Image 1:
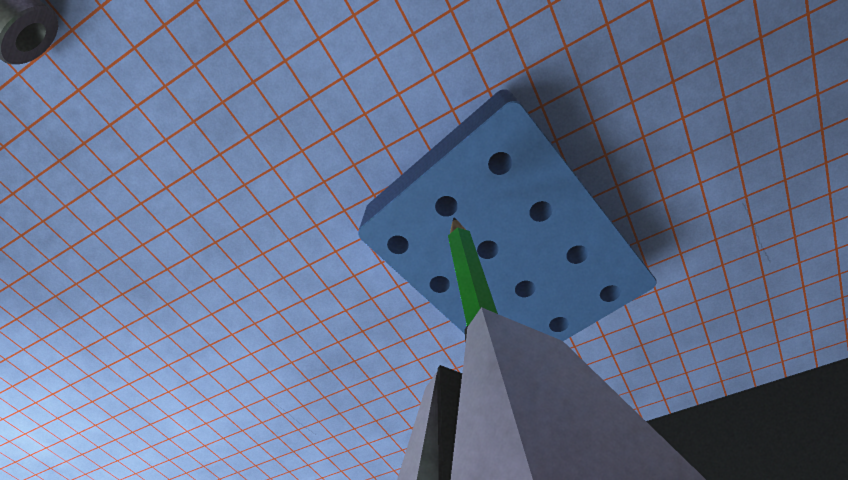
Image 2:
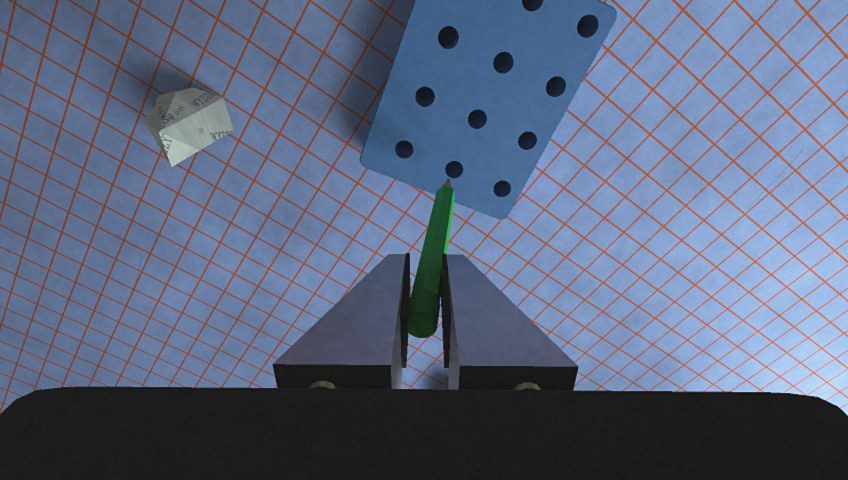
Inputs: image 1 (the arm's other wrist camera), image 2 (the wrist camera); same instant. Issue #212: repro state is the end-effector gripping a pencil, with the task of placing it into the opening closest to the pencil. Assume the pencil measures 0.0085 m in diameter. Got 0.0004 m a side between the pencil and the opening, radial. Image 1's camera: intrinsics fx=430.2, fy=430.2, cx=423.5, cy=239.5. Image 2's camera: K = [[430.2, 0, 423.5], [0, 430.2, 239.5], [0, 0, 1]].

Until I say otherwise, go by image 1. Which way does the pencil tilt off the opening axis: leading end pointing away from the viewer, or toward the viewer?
Away

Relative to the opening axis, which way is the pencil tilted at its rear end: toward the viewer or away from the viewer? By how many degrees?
5 degrees toward

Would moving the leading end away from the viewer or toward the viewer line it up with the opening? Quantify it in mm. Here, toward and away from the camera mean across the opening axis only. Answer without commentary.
2.7 mm away

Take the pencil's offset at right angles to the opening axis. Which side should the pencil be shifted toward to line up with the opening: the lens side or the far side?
the far side

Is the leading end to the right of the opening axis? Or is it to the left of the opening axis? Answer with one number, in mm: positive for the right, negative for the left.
2.7

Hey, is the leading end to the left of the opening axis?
No

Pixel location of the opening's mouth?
(446, 206)

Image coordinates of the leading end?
(454, 218)

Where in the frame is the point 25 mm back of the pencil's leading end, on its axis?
(461, 245)

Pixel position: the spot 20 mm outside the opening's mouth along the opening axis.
(447, 228)

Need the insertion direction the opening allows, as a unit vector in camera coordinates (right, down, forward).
[0.02, -0.48, 0.88]

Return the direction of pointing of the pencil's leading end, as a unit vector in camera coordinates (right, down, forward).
[-0.03, -0.40, 0.92]

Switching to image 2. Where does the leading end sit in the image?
(448, 179)

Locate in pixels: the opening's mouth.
(454, 169)

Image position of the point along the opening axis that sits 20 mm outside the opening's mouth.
(456, 183)

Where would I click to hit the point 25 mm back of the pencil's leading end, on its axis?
(444, 199)

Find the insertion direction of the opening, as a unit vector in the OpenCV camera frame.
[0.01, -0.46, 0.89]

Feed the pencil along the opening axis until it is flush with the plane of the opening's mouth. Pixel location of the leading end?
(447, 168)

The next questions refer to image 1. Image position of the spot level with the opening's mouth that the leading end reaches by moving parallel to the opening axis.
(452, 199)
